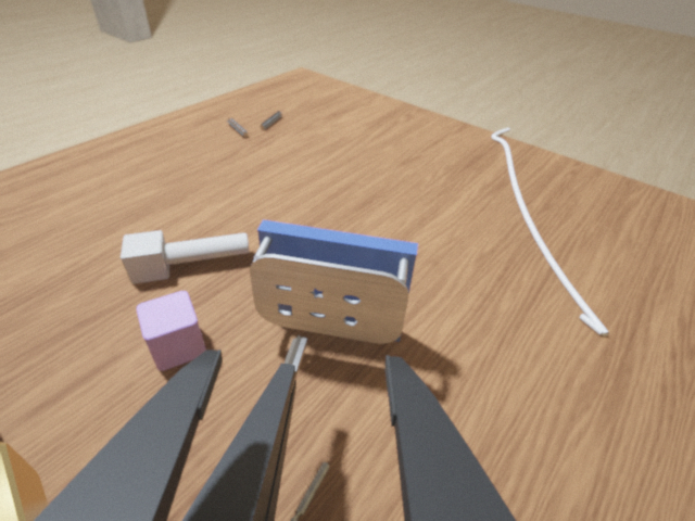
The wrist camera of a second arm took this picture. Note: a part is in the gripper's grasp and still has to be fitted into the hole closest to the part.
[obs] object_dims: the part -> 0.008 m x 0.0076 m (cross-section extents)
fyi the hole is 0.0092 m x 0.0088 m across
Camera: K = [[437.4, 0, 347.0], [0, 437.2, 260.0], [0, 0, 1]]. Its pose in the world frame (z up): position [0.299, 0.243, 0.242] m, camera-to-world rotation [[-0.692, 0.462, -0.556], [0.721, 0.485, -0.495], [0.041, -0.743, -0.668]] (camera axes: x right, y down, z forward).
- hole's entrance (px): x=317, y=293
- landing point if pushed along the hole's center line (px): x=316, y=293
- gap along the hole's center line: 35 mm
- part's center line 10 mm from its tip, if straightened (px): x=295, y=355
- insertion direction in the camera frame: [0.19, -0.65, 0.74]

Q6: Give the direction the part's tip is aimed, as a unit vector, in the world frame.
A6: [-0.84, -0.54, 0.00]
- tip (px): x=300, y=340

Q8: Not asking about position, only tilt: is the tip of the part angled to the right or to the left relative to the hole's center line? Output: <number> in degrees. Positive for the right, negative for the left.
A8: 0.0
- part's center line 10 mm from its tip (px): x=295, y=355
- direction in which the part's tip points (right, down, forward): [0.19, -0.65, 0.74]

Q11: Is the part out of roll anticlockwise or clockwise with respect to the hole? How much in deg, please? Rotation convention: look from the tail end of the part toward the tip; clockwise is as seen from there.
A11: Unclear from this view: probably between 10.0° clockwise and 18.0° anticlockwise. I'd look again from closer, or from another side.

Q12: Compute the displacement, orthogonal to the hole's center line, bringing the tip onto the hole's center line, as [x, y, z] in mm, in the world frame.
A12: [-0.2, 0.2, 0.0]
